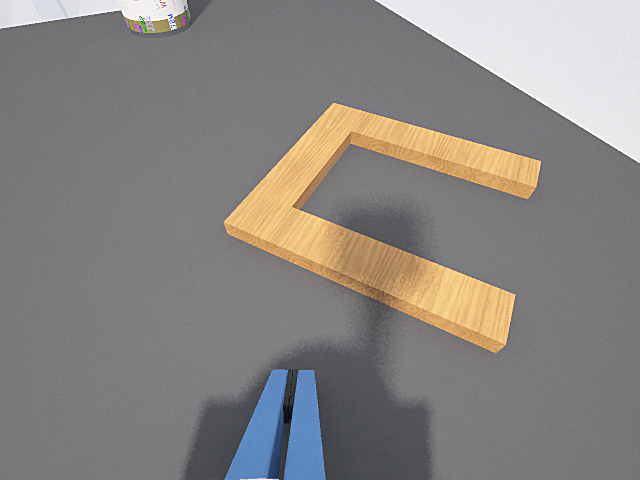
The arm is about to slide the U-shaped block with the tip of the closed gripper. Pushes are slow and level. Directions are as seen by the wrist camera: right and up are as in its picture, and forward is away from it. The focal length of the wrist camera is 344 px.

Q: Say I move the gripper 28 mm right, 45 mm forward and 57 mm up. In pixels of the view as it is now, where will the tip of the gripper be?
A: [350, 239]

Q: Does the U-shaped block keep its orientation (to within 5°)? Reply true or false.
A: true
